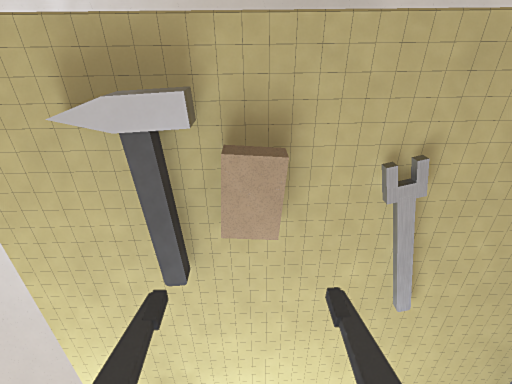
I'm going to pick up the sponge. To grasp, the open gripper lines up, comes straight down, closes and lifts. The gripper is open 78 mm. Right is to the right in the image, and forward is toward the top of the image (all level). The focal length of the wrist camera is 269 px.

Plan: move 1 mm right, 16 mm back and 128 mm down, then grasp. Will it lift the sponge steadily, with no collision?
No

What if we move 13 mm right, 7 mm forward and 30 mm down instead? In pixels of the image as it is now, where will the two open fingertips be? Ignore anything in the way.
[202, 243] and [336, 242]

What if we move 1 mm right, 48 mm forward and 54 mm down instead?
[180, 160] and [313, 161]

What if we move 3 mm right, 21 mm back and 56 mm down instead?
[197, 250] and [306, 249]

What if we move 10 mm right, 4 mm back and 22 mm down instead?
[197, 267] and [332, 265]

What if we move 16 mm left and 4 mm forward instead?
[132, 289] and [294, 287]

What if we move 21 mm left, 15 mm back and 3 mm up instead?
[129, 320] and [283, 317]

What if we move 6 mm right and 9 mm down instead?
[184, 281] and [333, 279]

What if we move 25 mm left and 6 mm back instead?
[119, 304] and [275, 302]
